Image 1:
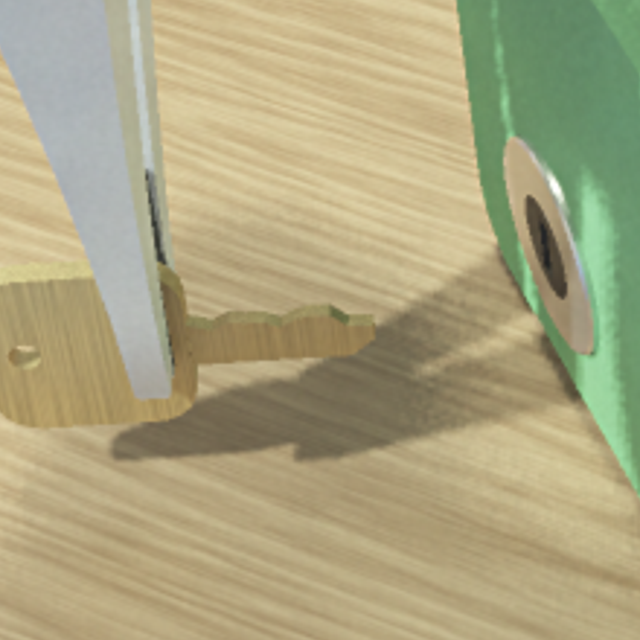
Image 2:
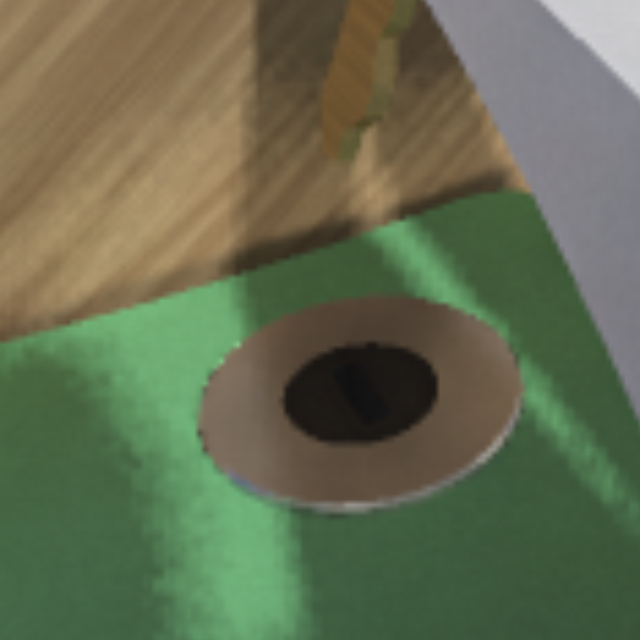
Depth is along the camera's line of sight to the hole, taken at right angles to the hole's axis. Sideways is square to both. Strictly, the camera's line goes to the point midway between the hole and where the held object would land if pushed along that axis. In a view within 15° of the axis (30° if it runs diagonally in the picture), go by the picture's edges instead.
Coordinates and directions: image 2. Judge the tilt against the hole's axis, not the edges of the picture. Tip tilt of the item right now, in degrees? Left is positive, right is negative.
+19.6°
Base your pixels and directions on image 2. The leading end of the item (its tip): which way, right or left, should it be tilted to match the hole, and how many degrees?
Right, 19.6°
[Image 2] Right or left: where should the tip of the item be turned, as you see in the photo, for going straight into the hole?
right
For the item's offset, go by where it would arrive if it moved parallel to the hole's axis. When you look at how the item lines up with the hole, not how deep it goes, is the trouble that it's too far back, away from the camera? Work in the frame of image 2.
Yes
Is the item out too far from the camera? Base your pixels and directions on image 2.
Yes
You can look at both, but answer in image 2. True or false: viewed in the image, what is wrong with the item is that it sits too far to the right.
False
